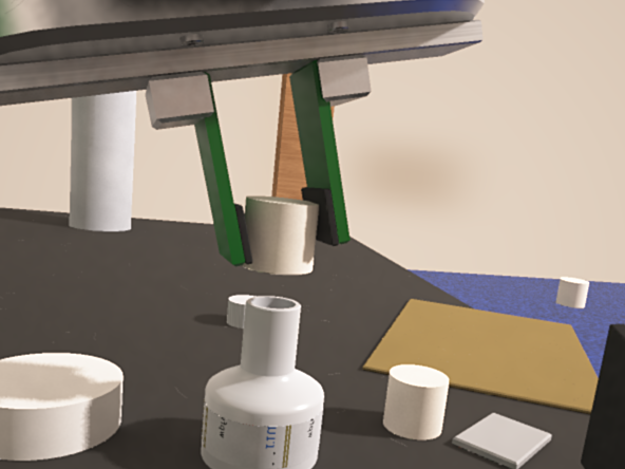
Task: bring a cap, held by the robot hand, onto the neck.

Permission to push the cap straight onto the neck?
Yes. It's lined up and straight, so guide it straight on.
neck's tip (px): (273, 302)
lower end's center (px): (276, 267)
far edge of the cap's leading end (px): (277, 260)
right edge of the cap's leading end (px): (312, 270)
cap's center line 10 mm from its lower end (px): (279, 232)
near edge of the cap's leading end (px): (275, 274)
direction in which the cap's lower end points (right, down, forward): [-0.11, 0.98, 0.18]
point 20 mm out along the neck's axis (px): (279, 232)
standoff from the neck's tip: 10 mm
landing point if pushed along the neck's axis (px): (273, 302)
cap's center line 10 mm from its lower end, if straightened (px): (279, 232)
